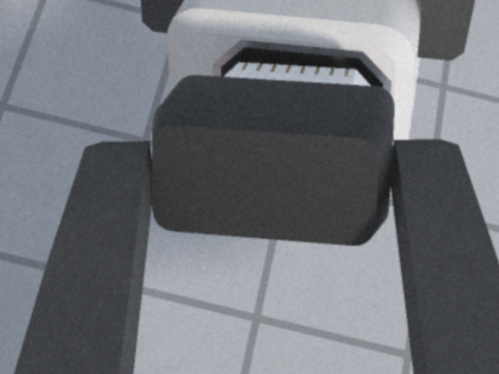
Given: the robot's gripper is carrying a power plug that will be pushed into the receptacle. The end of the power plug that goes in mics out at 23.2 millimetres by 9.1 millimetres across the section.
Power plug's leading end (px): [296, 96]
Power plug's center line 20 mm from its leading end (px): [278, 145]
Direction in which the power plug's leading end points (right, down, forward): [0.13, -0.26, 0.96]
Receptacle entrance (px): [300, 80]
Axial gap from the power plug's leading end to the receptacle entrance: 4 mm
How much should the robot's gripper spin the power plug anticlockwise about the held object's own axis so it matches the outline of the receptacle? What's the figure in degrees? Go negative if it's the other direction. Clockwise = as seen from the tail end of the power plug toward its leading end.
-1
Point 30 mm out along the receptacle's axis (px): [257, 211]
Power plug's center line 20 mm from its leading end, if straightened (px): [267, 182]
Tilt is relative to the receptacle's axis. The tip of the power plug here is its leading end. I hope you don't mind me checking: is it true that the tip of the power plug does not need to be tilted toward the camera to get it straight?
No
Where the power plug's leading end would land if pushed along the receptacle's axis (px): [301, 80]
